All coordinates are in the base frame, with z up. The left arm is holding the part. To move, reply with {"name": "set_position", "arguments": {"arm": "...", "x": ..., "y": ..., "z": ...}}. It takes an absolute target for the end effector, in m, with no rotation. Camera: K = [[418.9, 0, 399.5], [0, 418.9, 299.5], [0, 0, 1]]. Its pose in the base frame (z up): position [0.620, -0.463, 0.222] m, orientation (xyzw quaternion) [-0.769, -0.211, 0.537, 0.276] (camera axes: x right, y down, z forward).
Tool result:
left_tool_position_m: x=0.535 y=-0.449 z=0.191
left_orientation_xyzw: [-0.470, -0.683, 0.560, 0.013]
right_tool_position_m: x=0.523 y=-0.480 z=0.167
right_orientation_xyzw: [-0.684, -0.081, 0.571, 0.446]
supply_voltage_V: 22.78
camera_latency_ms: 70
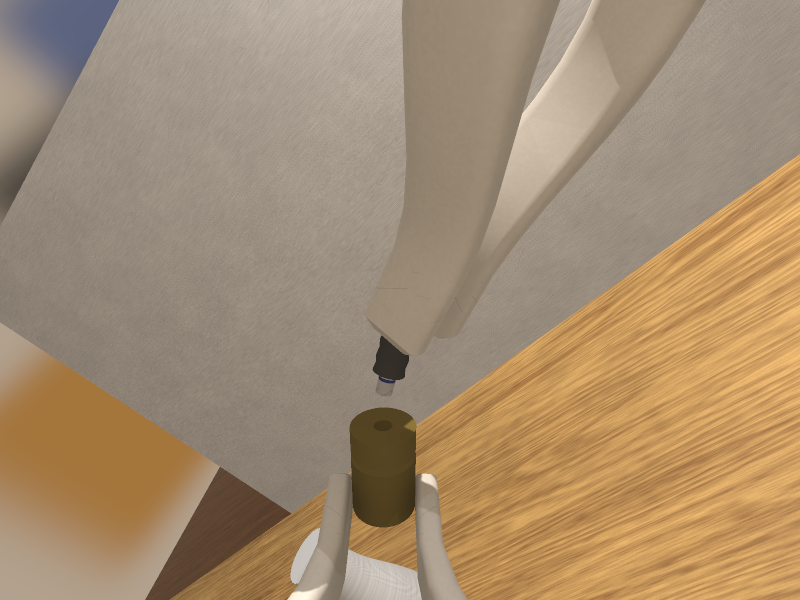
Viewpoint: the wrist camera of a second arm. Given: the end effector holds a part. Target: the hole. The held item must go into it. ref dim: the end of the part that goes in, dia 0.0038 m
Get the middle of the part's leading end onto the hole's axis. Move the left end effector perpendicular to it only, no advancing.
{"name": "set_position", "arguments": {"arm": "left", "x": 0.533, "y": -0.448, "z": 0.191}}
